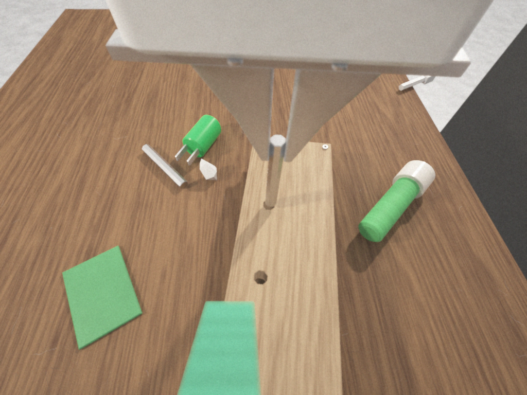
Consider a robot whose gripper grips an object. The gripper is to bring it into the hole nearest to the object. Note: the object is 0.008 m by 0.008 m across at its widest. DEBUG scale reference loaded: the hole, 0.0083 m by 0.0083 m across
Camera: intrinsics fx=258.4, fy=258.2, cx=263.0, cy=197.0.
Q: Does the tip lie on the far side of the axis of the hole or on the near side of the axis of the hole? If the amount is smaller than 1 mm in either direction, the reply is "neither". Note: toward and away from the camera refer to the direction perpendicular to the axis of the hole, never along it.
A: neither
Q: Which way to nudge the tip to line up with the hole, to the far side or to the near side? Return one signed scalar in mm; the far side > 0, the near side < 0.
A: 0.4
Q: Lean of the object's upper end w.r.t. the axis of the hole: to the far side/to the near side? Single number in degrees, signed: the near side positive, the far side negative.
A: 2
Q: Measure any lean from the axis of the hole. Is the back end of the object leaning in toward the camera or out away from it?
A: toward
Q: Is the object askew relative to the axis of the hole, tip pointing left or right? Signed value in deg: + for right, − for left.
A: -1
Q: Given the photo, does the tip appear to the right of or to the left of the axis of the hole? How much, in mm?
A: Right, 1.0 mm
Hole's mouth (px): [269, 204]
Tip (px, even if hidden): [270, 202]
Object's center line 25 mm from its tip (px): [272, 182]
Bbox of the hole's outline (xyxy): [263, 199, 274, 209]
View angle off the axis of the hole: 31 deg
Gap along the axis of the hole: 4.4 mm
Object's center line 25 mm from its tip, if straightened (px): [272, 181]
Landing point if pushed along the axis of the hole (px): [270, 205]
